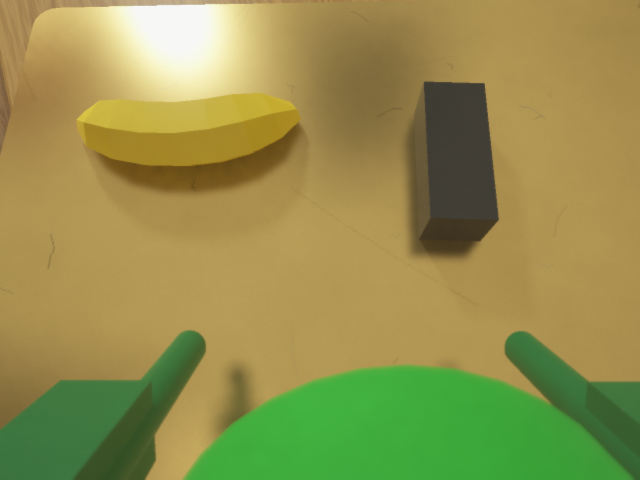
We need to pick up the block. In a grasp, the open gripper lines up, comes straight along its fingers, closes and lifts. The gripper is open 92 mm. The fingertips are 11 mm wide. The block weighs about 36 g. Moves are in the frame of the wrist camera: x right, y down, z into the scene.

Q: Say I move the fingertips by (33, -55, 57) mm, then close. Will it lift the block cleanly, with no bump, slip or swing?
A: Yes

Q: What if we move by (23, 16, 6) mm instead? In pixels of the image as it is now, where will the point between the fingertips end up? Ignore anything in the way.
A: (423, 393)

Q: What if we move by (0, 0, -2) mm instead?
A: (355, 348)

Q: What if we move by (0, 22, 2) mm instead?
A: (354, 416)

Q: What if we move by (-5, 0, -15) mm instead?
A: (340, 358)

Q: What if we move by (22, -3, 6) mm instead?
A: (421, 332)

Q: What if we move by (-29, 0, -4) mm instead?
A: (259, 349)

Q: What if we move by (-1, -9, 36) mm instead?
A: (344, 303)
